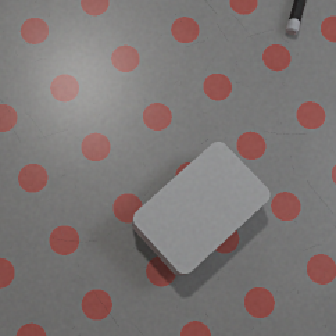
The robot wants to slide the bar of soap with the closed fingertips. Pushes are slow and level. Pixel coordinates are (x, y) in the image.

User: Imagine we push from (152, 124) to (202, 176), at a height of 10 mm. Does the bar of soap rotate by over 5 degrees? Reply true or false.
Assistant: true
